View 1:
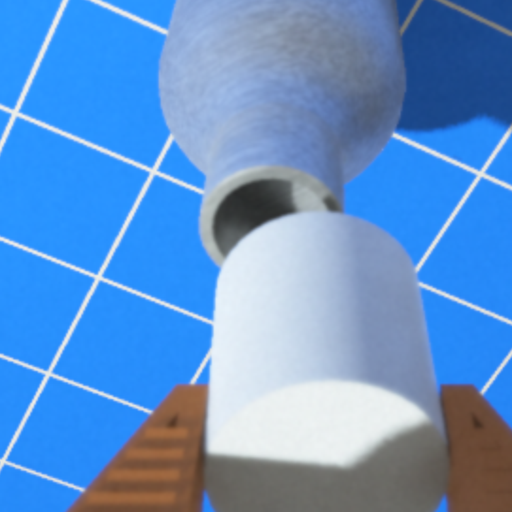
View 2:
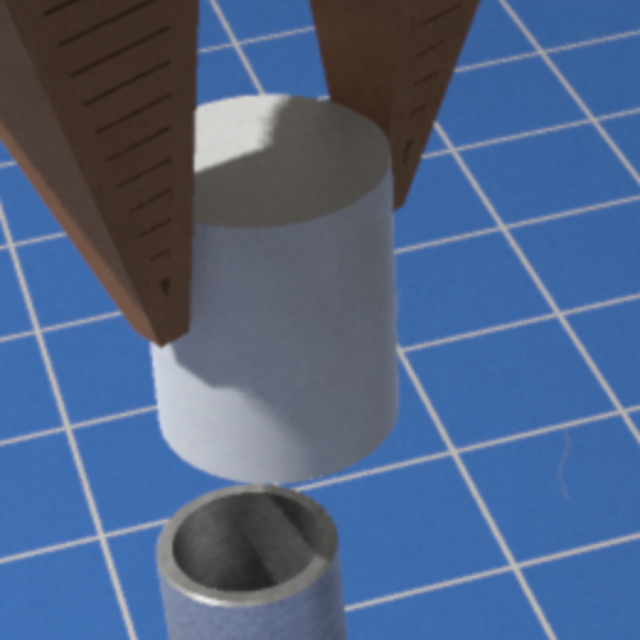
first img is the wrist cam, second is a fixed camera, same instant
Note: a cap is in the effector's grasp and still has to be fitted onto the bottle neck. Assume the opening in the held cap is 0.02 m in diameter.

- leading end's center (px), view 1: (318, 295)
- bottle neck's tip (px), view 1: (272, 229)
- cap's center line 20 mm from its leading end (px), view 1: (323, 407)
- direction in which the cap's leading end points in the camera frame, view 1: [-0.04, -0.48, 0.88]
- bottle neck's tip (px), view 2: (246, 540)
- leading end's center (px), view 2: (279, 410)
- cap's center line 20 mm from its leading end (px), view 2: (267, 248)
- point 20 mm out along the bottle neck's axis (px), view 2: (227, 393)
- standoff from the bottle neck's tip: 14.2 mm
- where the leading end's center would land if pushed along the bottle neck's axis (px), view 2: (290, 513)
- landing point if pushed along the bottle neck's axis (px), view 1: (318, 230)

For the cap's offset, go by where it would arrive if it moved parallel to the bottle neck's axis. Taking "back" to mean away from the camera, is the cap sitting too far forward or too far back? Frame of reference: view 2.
too far back

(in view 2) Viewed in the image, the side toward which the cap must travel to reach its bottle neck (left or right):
Left

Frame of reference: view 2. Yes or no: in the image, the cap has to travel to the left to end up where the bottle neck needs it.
Yes

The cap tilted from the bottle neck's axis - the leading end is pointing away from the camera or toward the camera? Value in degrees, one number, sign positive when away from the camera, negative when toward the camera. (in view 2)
-1

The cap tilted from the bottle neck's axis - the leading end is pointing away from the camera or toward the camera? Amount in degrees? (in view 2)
toward, 1°
